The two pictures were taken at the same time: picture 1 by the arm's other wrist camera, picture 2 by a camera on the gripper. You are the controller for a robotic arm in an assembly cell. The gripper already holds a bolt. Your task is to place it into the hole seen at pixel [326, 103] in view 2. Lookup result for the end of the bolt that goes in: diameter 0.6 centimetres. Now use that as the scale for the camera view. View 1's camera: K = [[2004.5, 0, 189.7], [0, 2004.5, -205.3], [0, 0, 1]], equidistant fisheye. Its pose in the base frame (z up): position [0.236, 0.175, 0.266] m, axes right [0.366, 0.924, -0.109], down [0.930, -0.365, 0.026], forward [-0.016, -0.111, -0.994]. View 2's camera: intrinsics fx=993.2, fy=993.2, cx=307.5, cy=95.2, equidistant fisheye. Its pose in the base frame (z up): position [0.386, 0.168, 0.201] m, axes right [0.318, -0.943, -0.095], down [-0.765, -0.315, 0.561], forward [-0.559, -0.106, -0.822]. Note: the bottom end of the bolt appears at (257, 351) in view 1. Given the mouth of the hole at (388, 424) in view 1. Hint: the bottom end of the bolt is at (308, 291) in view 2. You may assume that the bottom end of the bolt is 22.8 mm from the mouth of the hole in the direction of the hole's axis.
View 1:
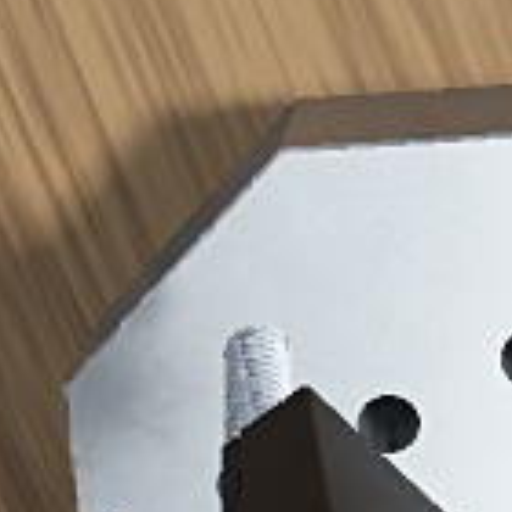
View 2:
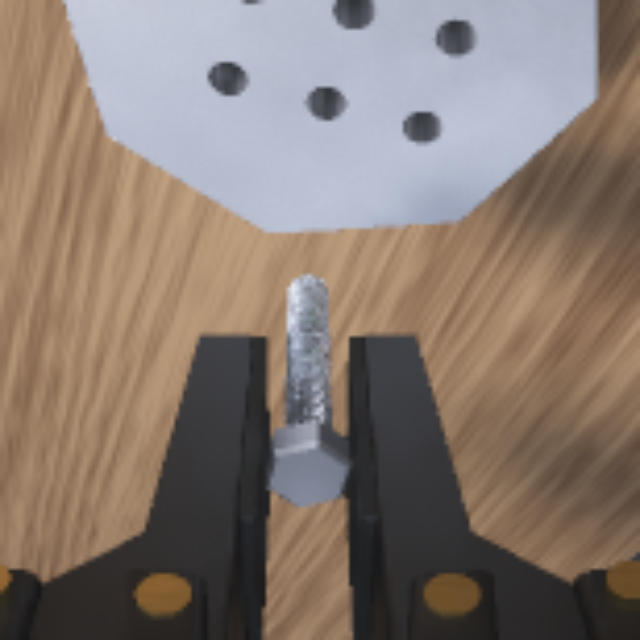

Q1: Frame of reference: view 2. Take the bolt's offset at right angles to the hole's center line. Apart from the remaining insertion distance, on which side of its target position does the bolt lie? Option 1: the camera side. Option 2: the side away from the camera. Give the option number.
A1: 2
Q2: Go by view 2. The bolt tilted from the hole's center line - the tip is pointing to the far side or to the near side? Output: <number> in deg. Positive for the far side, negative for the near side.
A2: +16
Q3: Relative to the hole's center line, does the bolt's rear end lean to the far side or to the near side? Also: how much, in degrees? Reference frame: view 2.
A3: near side, 16 degrees
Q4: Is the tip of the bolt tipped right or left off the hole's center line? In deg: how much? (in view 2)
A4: left, 4 degrees
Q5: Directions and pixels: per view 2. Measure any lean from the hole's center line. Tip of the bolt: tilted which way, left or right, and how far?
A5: 4° to the left
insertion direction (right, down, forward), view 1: [0.11, -0.03, 0.99]
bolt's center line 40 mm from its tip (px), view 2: (308, 463)
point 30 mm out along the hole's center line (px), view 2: (308, 232)
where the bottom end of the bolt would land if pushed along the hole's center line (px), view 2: (321, 194)
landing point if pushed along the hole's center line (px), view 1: (275, 283)
